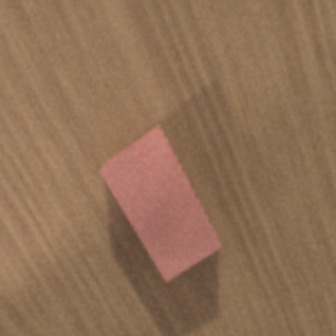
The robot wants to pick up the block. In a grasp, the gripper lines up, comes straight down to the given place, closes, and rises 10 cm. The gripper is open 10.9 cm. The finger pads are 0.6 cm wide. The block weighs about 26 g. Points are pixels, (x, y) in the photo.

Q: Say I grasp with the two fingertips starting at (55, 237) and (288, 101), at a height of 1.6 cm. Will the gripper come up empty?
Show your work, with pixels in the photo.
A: Way in: clear.
The fingers overlap it by 0.3 cm from their tips.
Width at the pads: 2.9 cm
Once gripped, the pads press on it head-on.
Weight: about 26 g
Center of mass: (162, 206), 1.2 cm horizontally from the middle of where it's gripped
The pads can hold that.
Answer: No.
